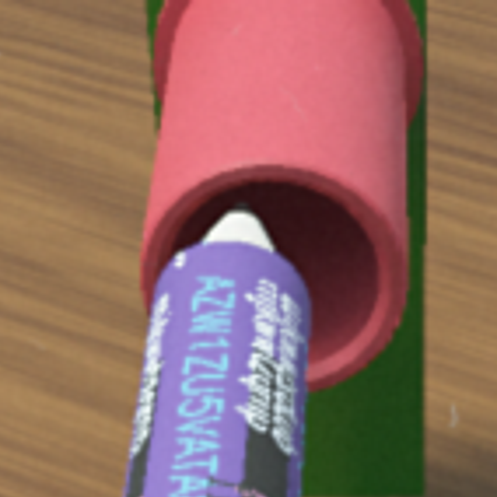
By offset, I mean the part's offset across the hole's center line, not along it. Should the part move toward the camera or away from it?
away

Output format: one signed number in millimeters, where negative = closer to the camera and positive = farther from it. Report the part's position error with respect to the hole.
-7.8

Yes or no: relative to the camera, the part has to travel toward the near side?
No

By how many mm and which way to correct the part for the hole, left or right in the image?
3.4 mm right

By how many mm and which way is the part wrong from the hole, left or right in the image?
3.4 mm left
